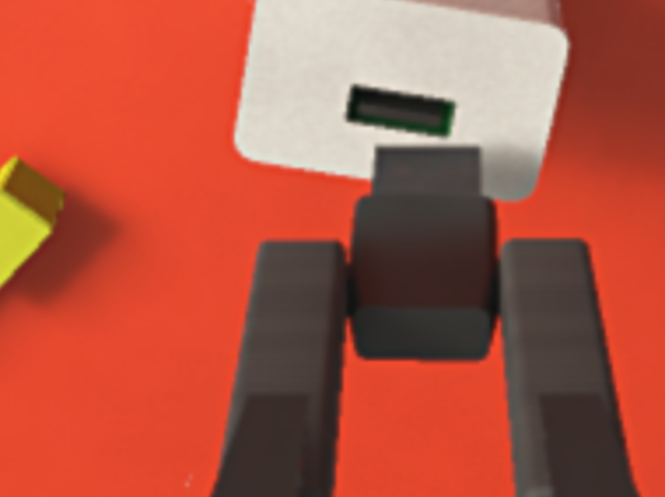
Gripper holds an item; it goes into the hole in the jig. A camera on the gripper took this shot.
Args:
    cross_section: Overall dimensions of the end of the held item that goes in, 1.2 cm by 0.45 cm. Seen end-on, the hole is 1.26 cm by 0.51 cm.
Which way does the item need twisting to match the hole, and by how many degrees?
Clockwise, 11°
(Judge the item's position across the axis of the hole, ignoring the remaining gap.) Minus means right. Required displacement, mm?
3.2 mm
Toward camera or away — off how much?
3.5 mm away from the camera.
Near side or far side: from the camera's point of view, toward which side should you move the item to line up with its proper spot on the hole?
Near side
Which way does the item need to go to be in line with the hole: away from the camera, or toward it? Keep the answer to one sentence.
It needs to go toward the camera.
